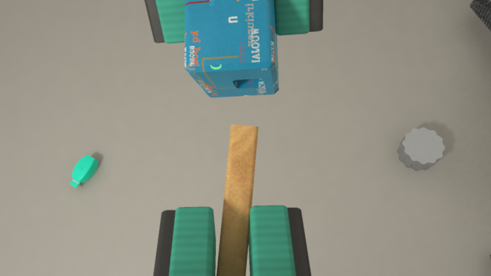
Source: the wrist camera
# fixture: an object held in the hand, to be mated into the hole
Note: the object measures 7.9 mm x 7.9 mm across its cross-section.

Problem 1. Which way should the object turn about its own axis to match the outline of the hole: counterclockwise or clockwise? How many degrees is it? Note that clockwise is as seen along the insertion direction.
10° counterclockwise

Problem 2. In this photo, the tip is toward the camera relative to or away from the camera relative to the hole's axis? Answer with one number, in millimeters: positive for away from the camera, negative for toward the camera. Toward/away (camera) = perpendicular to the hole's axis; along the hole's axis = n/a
+0.2

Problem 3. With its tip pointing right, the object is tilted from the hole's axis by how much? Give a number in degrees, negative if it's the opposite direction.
+6

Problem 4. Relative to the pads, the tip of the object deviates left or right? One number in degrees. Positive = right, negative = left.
+6
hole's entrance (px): (248, 83)
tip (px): (244, 127)
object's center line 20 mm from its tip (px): (238, 196)
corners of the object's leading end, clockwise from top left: (230, 124), (258, 126), (256, 130), (231, 128)
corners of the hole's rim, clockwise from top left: (231, 80), (262, 78), (264, 87), (236, 88)
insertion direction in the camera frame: [-0.02, -0.99, 0.15]

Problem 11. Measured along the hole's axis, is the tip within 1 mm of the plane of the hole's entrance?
no
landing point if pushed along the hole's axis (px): (243, 84)
